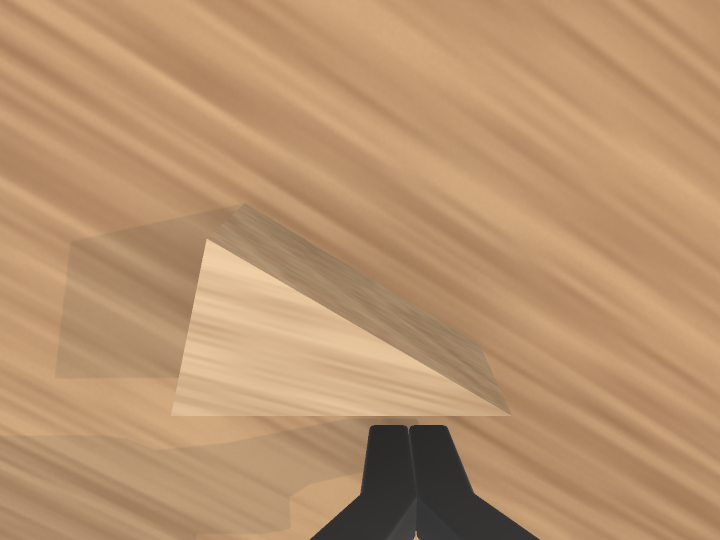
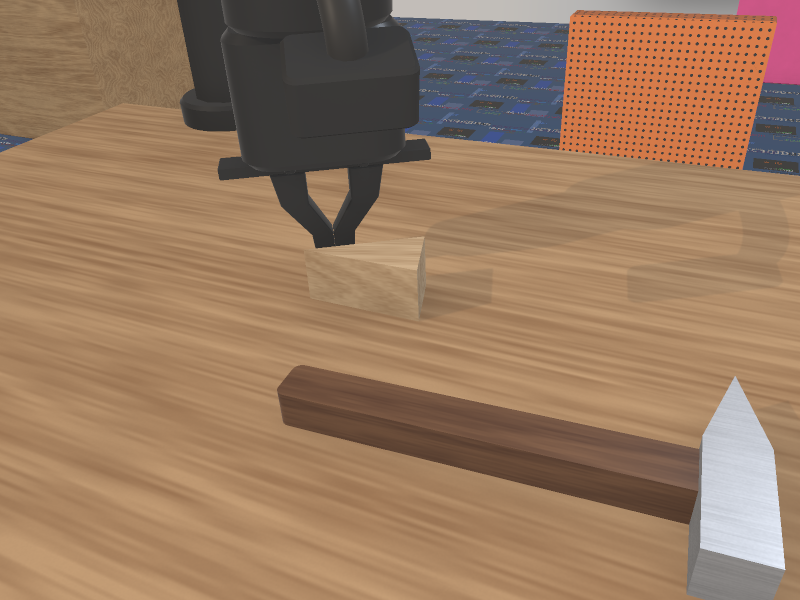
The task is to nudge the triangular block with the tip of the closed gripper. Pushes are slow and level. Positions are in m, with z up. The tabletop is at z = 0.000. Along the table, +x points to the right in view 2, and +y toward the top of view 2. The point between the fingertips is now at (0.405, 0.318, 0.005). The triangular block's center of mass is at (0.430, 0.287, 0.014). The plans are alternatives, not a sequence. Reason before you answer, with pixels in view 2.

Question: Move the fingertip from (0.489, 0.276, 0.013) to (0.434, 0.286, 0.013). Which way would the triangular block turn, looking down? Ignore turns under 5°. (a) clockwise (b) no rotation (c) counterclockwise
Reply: Center of mass: (382, 276)
Path: (508, 286) to (390, 279)
The line of the push goes through the center of mass.
That leaves almost no lever to turn it.
Answer: b

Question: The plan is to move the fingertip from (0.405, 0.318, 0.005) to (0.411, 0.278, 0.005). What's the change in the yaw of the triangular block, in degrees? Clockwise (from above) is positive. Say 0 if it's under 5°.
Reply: Center of mass: (382, 276)
Path: (337, 263) to (342, 304)
Looking along the push, its line passes 0.021 m right of the center of mass.
Pushing on the right turns it counterclockwise.
Answer: -44

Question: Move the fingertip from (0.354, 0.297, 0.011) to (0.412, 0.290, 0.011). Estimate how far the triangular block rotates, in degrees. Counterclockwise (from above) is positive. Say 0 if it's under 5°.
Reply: Center of mass: (382, 276)
Path: (231, 278) to (344, 281)
The line of the push goes through the center of mass.
That leaves almost no lever to turn it.
Answer: 0
